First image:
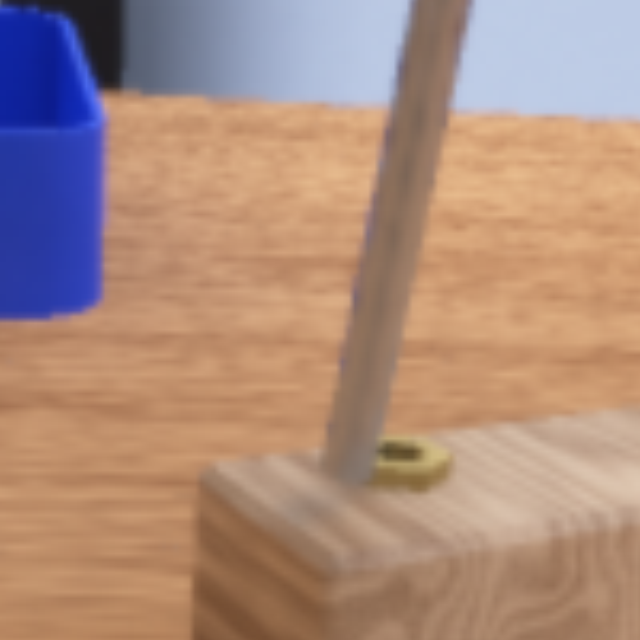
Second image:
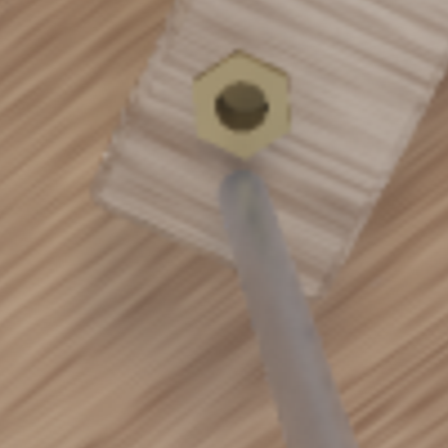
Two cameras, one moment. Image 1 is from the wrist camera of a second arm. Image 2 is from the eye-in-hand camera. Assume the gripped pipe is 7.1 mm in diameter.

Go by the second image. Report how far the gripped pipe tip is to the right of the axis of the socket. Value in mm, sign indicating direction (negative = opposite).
2.2
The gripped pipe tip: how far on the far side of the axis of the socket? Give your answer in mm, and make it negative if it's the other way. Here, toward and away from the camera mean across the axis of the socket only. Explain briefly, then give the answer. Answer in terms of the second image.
The second image: tip at (242, 194), socket at (241, 107)
The first image: tip at (346, 470), socket at (397, 452)
Let g be the gap along the axis, d the offset away from the second image's camera, and s the offset to the right in the second image
s ≈ 2.2 mm
In the second image it looks 11.9 mm out along the axis: 0.27 g + 0.96 d - 0.01 s = 11.9
In the first image it looks -2.9 mm out along the axis: 0.94 g - 0.25 d - 0.22 s = -2.9
Solving: g = 0.7 mm, d = 12.2 mm
Final answer: 12.2
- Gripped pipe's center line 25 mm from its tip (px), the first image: (382, 292)
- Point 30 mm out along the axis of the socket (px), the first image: (414, 231)
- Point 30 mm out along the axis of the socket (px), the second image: (228, 172)
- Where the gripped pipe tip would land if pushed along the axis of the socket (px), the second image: (242, 192)
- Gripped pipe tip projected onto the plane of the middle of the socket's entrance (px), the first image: (346, 475)
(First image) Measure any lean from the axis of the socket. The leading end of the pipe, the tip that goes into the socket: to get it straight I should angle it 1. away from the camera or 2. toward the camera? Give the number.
2
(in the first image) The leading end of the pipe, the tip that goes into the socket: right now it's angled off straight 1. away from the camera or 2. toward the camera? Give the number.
1
